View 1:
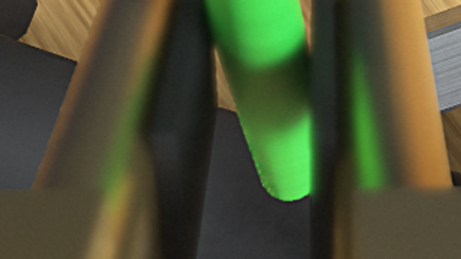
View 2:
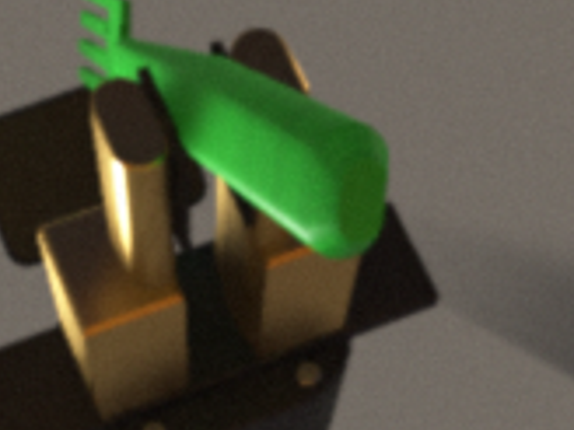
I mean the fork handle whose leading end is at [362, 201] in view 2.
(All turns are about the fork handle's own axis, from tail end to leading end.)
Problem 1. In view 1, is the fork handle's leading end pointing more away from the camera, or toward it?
away
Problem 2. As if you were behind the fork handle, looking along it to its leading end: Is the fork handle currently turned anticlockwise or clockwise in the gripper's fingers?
anticlockwise
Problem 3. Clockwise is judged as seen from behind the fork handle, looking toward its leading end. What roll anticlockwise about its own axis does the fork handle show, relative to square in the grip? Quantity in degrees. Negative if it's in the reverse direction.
20
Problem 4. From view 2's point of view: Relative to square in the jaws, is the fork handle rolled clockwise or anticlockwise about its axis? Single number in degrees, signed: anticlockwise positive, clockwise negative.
-20
